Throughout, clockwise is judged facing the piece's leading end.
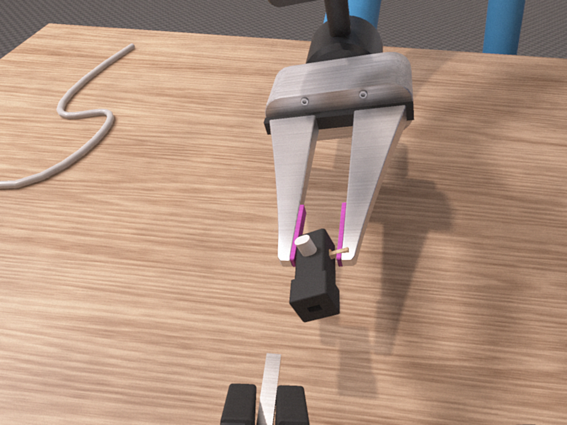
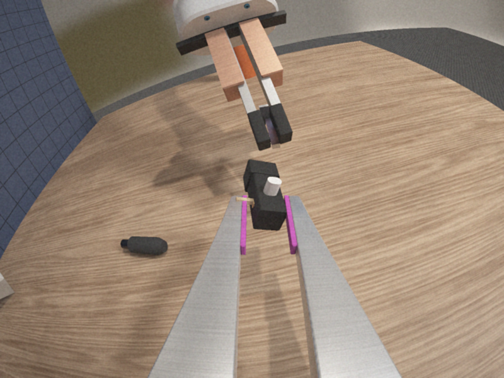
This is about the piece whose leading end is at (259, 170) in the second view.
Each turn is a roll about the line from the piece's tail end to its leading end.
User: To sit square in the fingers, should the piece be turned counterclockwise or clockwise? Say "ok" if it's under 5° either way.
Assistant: clockwise

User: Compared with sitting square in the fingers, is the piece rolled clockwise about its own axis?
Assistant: no
